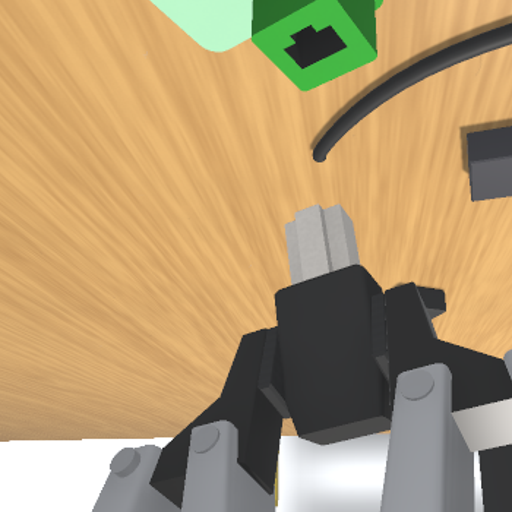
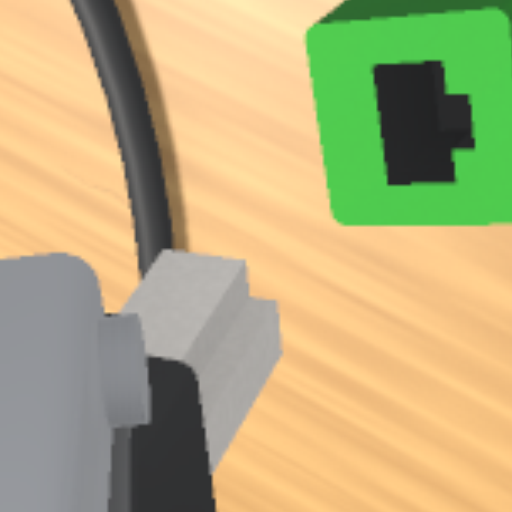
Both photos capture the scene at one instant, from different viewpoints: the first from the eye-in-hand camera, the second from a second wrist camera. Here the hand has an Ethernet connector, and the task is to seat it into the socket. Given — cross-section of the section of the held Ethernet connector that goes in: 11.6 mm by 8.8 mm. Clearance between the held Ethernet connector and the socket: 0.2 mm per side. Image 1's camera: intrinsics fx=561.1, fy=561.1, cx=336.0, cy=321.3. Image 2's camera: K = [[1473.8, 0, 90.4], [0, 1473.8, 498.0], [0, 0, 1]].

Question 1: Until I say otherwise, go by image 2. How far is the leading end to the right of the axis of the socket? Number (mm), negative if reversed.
-1
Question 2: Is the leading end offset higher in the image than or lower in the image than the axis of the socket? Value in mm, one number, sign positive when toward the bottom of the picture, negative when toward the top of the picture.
0
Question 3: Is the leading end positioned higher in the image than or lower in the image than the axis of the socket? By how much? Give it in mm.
0 mm
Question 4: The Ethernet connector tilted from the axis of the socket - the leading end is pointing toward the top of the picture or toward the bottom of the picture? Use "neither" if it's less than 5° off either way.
Up
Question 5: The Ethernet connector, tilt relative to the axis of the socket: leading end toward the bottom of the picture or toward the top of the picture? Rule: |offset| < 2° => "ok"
Up
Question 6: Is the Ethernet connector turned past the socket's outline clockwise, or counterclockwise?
clockwise
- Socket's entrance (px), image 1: x=315, y=48
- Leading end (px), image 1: x=318, y=221
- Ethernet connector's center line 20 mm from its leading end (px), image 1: x=332, y=314
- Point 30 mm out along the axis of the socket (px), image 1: x=316, y=169
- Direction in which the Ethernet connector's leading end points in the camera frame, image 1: [-0.14, -0.90, 0.41]
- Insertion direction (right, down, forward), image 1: [-0.01, -0.95, 0.30]
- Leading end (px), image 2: x=213, y=315
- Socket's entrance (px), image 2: x=414, y=124
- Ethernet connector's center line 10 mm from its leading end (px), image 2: x=161, y=396
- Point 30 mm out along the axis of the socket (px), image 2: x=283, y=254
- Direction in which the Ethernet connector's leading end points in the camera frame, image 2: [0.43, -0.67, 0.61]
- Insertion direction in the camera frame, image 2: [0.51, -0.53, 0.68]
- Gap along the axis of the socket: 41 mm
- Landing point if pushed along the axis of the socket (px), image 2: x=406, y=125
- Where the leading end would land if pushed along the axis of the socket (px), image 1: x=317, y=50
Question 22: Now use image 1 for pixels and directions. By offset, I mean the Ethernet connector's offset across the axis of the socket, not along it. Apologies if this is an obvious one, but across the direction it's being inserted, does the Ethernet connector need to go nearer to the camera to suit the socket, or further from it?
nearer
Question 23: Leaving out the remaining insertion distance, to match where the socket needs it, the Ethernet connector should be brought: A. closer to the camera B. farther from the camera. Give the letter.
A
